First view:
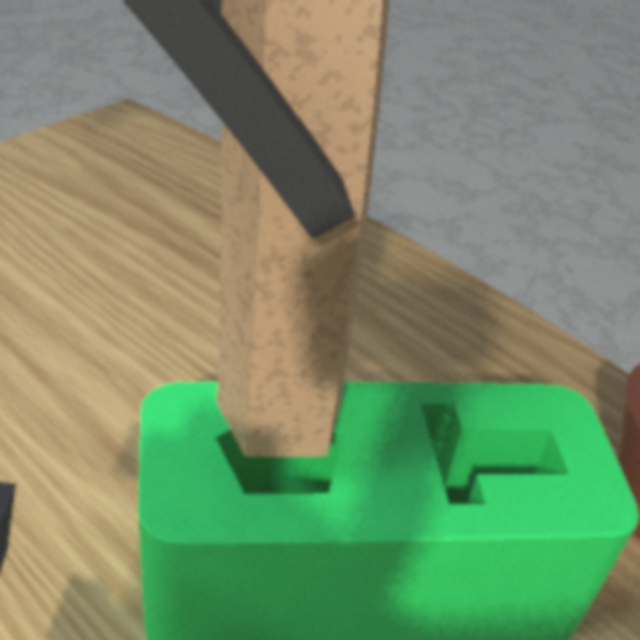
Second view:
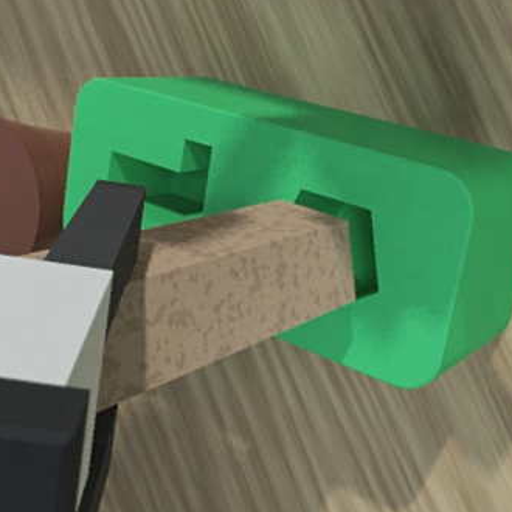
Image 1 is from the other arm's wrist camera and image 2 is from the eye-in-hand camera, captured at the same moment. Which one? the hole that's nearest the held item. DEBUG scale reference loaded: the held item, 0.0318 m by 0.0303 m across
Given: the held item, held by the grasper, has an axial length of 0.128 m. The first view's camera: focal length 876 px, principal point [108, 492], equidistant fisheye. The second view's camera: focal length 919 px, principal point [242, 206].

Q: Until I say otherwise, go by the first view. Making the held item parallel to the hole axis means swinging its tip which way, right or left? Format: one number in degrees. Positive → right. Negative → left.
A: 0.0
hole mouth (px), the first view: [281, 452]
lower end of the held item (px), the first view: [281, 417]
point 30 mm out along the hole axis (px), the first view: [291, 362]
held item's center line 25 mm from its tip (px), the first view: [288, 337]
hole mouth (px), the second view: [325, 252]
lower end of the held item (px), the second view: [304, 261]
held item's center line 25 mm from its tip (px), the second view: [248, 279]
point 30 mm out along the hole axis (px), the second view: [262, 272]
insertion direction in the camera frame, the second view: [0.57, -0.12, 0.81]
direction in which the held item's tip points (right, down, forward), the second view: [0.57, -0.12, 0.81]
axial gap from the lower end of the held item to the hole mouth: 13 mm
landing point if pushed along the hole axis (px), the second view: [328, 253]
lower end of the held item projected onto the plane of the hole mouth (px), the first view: [277, 452]
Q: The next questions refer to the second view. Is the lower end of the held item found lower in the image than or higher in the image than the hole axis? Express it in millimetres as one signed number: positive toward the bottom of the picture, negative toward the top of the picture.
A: 1
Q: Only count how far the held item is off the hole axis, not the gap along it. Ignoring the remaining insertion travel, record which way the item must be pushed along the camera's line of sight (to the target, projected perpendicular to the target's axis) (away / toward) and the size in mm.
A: Away, 1 mm
